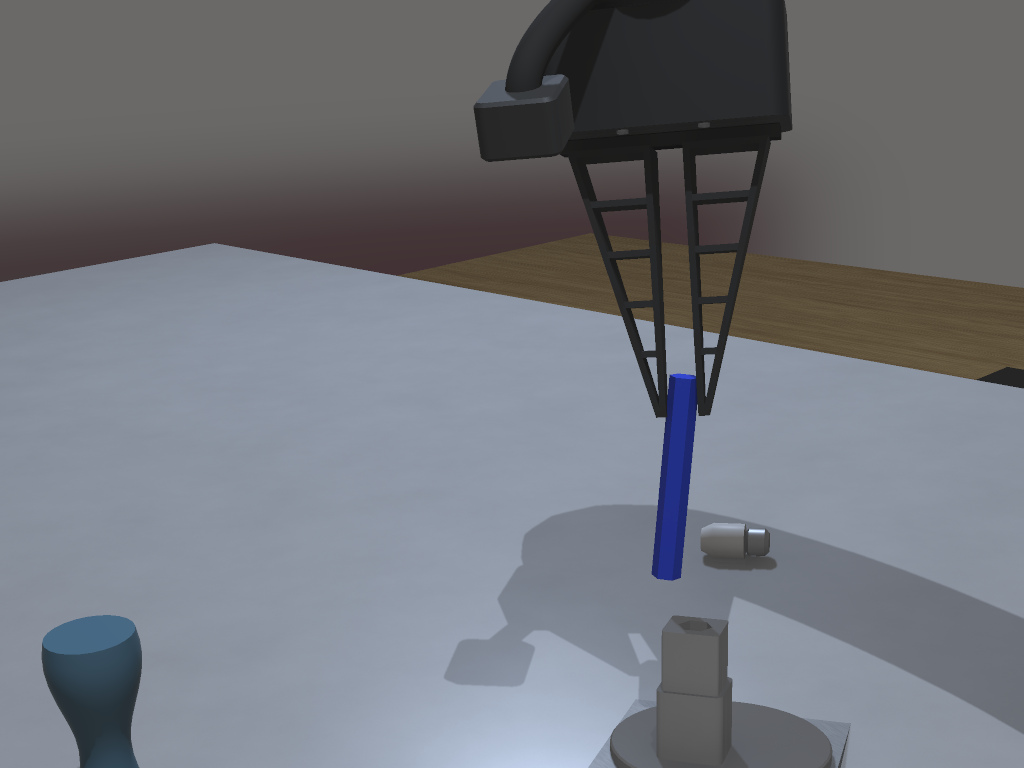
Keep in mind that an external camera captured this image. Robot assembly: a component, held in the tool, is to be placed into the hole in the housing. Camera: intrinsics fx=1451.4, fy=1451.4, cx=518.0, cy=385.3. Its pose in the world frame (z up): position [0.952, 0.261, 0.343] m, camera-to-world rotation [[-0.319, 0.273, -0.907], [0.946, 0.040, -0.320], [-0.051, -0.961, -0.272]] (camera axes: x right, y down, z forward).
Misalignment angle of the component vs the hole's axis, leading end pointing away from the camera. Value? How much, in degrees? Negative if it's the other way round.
1

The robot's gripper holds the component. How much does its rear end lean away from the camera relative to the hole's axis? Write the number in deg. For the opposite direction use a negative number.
-1

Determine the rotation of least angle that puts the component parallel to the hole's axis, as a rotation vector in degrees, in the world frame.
[5, 0, 1]

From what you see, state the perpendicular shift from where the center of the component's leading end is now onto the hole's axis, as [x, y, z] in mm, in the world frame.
[32.1, 20.1, 4.0]

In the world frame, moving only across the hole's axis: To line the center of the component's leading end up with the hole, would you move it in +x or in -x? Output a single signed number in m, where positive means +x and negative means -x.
0.032

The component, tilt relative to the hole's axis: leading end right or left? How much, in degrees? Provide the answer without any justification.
5 deg left

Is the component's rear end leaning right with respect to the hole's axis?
Yes

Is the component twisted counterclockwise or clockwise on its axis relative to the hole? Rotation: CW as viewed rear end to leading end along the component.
Counterclockwise

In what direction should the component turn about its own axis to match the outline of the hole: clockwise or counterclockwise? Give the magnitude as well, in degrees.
7 deg clockwise

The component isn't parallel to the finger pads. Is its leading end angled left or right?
Left

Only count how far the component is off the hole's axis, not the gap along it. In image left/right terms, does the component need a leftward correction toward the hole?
No

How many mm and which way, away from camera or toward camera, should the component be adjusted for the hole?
36 mm toward the camera.

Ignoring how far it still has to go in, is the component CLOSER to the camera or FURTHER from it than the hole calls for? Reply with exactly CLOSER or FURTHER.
FURTHER

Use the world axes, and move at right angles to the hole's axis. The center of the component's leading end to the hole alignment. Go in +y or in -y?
+y

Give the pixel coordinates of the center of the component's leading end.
(666,576)

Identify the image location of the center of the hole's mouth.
(695,625)

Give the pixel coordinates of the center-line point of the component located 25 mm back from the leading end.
(671,521)

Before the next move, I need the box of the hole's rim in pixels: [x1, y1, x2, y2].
[679, 620, 711, 631]

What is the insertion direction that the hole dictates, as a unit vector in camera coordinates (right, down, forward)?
[0.01, 0.99, 0.16]

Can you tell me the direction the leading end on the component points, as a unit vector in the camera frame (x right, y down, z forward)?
[-0.07, 0.98, 0.19]

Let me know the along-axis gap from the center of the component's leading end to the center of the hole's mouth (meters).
0.011

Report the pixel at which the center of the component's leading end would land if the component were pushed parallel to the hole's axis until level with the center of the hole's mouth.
(666,599)
